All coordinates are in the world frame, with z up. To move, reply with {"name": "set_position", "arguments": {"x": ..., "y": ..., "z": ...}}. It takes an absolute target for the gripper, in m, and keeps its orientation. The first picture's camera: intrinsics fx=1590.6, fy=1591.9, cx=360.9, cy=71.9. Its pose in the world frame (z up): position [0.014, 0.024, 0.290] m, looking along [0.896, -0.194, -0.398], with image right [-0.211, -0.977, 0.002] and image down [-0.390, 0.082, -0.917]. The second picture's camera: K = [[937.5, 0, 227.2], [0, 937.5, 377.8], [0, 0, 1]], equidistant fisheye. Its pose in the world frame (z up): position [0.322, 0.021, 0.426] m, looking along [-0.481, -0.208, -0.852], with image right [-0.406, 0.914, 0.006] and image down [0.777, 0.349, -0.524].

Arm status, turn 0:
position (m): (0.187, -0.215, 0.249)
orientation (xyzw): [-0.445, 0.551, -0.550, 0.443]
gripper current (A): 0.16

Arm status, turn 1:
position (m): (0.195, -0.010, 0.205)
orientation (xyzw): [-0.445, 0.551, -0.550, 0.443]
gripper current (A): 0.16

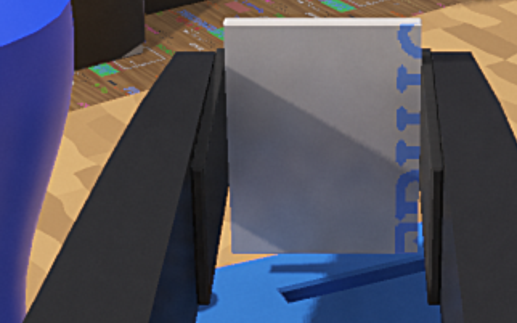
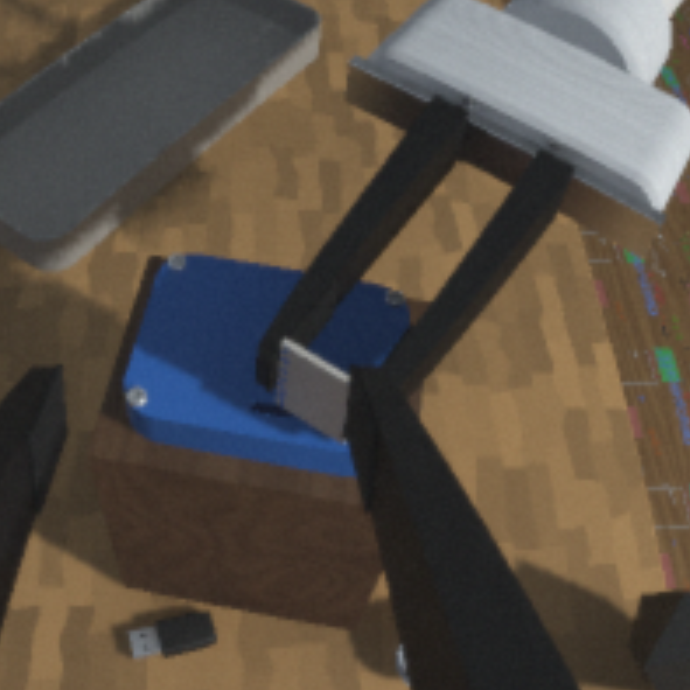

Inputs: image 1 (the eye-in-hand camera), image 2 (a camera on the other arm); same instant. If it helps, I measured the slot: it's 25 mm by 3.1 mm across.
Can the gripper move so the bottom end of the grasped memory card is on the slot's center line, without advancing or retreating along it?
{"name": "set_position", "arguments": {"x": 0.193, "y": -0.016, "z": 0.205}}
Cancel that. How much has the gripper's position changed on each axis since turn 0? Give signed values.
(0.008, 0.205, -0.044)
